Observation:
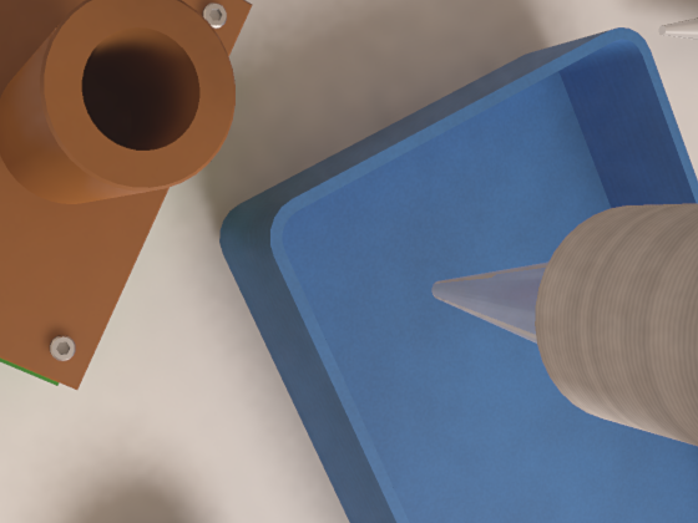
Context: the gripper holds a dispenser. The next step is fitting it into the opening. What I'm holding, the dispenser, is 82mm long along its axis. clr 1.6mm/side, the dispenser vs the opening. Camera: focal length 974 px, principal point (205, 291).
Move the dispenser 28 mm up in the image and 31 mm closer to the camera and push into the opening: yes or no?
No. Swing the dispenser's back end 3.9 degrees farther from the camera, pivoting on its tip. Then make that move, and guide it straight in.

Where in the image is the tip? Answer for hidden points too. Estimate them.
(440, 290)

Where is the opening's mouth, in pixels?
(142, 89)

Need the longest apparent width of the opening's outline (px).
125 px

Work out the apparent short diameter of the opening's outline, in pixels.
116 px

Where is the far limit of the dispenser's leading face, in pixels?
(448, 288)

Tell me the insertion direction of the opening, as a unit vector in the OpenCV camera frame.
[-0.32, -0.05, 0.95]

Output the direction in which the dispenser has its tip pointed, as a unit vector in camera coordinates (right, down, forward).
[-0.26, -0.06, 0.96]

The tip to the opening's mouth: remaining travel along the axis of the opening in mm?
11 mm

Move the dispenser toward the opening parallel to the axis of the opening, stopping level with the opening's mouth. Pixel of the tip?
(396, 286)

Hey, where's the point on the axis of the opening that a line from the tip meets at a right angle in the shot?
(167, 75)
